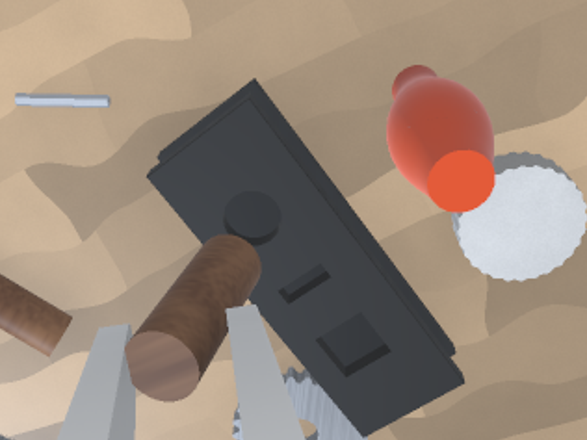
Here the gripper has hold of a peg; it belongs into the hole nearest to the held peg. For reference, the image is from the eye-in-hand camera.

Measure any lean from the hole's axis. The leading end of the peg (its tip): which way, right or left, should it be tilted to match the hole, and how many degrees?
Left, 10.7°

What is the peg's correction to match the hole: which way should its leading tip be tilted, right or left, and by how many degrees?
Left, 10.7 degrees

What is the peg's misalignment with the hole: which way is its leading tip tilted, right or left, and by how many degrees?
Right, 10.7 degrees

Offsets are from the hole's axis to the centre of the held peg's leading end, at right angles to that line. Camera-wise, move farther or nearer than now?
Farther

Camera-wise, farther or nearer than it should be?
Nearer

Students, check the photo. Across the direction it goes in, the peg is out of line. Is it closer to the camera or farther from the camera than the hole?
Closer

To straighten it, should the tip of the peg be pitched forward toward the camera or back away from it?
The tip should be pitched back away from the camera.

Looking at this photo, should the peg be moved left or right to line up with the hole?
It should be moved right.
